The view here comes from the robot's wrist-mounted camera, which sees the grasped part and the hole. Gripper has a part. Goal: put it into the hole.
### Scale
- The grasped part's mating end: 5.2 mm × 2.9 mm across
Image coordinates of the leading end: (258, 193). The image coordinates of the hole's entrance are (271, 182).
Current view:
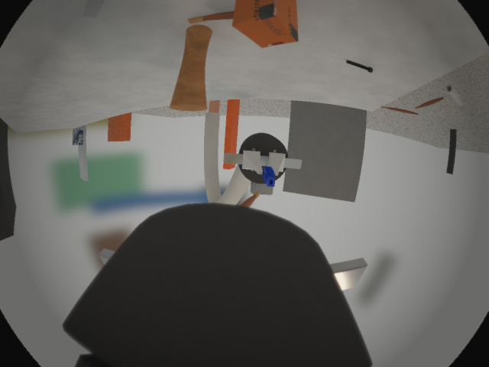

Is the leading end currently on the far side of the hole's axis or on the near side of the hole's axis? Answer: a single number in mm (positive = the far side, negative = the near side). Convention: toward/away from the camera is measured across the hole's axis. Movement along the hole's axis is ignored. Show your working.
Leading end at (258, 193), hole at (271, 182)
Gap along the axis ≈ 18.7 mm
Pushed straight in, it lands at (257, 186)
Its miss has a component of 0.6 px to the far side
Scale that way ≈ 0.84 px/mm
Offset = 0.6 / 0.84 = 0.7 mm
=> +0.7

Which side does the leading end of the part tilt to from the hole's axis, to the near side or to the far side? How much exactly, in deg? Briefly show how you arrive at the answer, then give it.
Leading end at (258, 193)
30 mm back along its center line: (248, 202)
If it were straight, that would be at (260, 208)
The difference has a component of 6.9 px to the near side
At about 1.03 px/mm, that's 6.9 / 1.03 = 6.7 mm
Its back end leans asin(6.7 / 30) = 13° that way, so its leading end points to the far side
=> far side, 13°

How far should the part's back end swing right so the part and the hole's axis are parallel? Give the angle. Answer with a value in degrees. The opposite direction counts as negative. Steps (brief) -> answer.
Leading end at (258, 193)
30 mm back along its center line: (248, 202)
If it were straight, that would be at (260, 208)
The difference has a component of 10.2 px left
At about 1.17 px/mm, that's 10.2 / 1.17 = 8.7 mm
Its back end leans asin(8.7 / 30) = 17° that way, so its leading end points right
=> +17

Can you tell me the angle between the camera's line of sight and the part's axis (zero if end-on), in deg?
23°

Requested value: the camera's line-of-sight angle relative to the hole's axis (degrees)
23°

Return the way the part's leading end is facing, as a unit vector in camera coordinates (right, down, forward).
[0.35, -0.19, 0.92]
